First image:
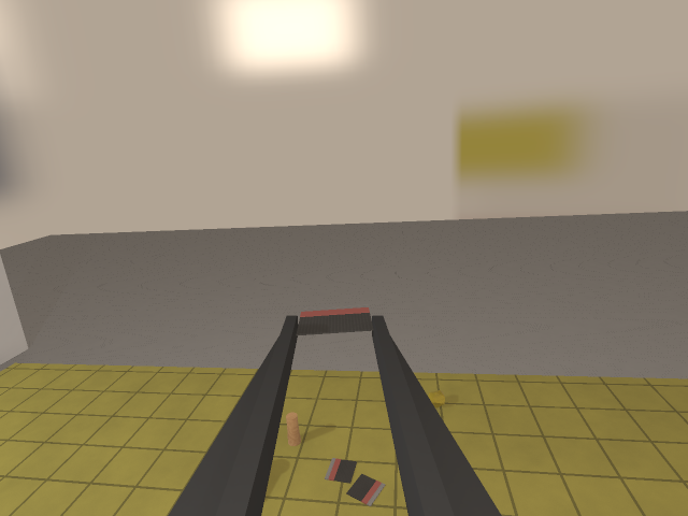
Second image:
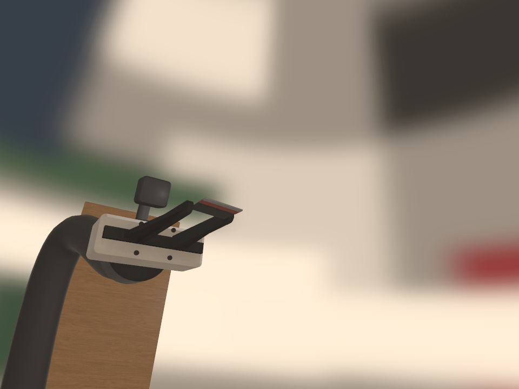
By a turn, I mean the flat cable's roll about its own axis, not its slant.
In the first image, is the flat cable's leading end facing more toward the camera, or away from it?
away
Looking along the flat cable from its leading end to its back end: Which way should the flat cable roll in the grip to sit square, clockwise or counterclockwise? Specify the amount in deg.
counterclockwise, 4.1°
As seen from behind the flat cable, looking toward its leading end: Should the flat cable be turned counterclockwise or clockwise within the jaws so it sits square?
clockwise
